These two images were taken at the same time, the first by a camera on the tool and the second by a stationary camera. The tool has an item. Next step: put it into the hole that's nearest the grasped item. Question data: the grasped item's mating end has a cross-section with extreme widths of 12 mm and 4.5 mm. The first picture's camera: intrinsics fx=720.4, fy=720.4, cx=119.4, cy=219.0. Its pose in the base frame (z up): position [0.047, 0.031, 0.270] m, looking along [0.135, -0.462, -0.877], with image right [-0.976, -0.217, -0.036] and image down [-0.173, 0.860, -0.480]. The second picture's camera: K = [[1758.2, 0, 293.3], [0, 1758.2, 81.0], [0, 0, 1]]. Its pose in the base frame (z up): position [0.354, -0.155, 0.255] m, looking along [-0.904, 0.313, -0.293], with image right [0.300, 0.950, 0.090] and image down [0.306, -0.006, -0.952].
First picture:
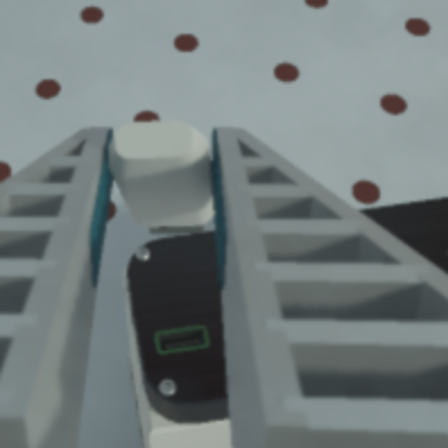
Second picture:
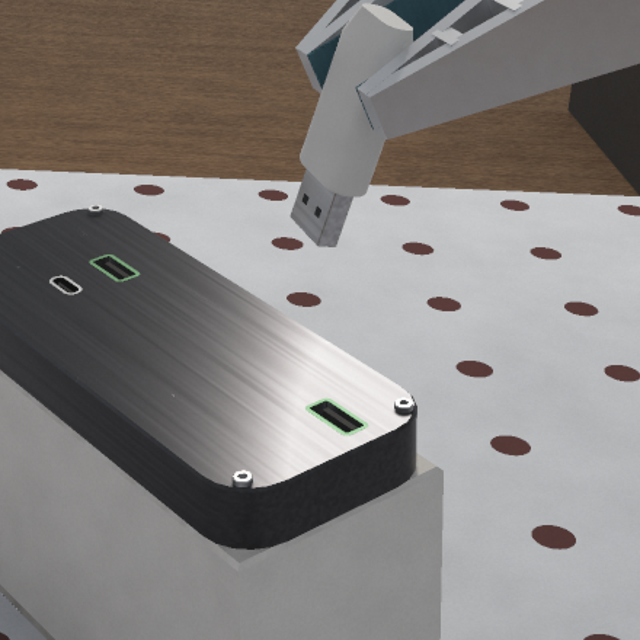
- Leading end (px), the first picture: (177, 224)
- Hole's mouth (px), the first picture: (181, 339)
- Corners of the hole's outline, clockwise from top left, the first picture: (157, 335), (202, 328), (206, 344), (160, 351)
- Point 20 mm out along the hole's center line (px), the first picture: (183, 302)
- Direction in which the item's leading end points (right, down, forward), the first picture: [0.16, 0.31, 0.94]
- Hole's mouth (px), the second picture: (336, 416)
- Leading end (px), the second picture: (312, 232)
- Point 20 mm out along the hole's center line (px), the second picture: (335, 331)
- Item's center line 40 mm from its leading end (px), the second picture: (377, 44)
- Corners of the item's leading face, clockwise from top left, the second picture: (289, 216), (308, 218), (336, 248), (316, 246)
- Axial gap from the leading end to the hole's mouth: 44.5 mm
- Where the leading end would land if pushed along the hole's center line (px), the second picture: (314, 428)
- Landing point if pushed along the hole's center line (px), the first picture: (175, 319)
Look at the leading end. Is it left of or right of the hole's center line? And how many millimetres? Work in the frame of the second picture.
Left, 4.5 mm
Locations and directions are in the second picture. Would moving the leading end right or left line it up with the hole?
Right
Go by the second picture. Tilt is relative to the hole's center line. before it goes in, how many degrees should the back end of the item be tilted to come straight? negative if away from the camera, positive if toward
+4°
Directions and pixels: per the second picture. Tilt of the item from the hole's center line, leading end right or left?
Left
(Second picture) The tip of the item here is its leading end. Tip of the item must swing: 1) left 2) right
2
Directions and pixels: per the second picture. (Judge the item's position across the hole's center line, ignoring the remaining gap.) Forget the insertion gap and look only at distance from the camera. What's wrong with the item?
Too close to the camera.
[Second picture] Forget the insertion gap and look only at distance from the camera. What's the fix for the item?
Move it away from the camera.
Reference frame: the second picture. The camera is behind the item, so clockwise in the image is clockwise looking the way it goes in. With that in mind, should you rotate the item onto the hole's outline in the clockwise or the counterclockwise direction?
Rotate it in the counterclockwise direction.
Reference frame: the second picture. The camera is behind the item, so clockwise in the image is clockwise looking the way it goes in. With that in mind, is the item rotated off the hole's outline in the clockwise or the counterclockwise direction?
It's rotated off in the clockwise direction.
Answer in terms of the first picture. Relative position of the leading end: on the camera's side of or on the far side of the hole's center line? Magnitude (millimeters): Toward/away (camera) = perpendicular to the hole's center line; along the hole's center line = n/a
Far side, 5.9 mm
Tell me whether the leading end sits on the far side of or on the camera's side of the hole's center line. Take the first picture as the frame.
Far side
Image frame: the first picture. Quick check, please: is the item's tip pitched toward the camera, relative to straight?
No
